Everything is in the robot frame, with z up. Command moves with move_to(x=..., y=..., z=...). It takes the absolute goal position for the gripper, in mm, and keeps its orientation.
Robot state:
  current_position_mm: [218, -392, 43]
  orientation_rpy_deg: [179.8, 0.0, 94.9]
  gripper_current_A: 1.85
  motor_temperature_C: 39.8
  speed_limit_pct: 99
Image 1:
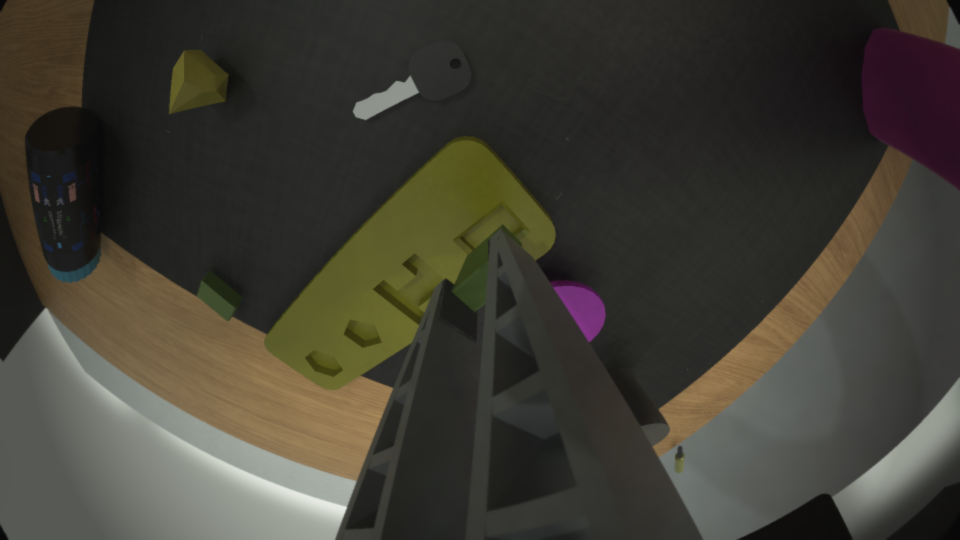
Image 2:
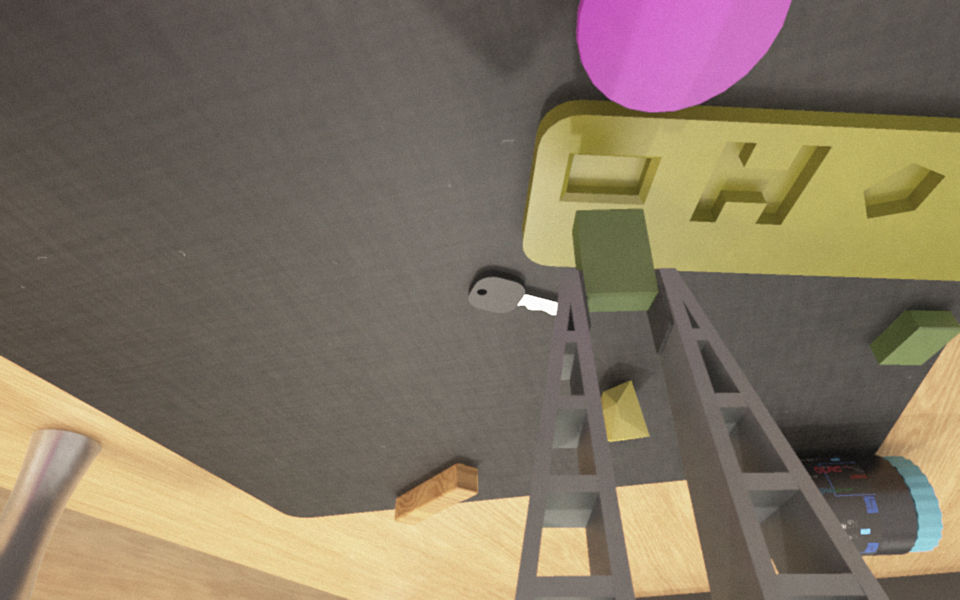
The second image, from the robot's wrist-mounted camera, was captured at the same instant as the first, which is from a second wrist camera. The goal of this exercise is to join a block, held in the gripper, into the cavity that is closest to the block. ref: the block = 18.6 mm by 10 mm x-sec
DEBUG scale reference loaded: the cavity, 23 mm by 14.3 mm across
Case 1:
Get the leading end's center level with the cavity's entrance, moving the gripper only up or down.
move_to(x=218, y=-392, z=28)
